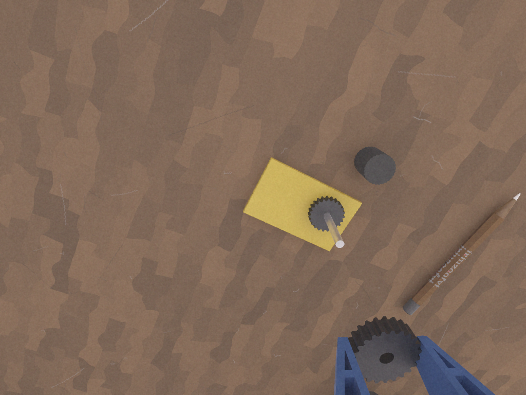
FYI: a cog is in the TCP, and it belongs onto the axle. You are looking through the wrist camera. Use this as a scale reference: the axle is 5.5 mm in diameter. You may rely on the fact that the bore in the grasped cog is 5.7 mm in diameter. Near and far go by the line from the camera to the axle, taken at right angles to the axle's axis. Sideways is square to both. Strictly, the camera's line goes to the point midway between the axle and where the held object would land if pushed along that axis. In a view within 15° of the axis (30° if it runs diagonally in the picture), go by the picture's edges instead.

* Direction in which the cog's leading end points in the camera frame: [-0.06, -0.37, 0.93]
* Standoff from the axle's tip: 75.1 mm
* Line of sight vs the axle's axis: 34°
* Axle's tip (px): (340,244)
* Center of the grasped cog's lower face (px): (378,342)
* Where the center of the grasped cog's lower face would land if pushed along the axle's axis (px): (336,245)
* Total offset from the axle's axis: 2.4 mm
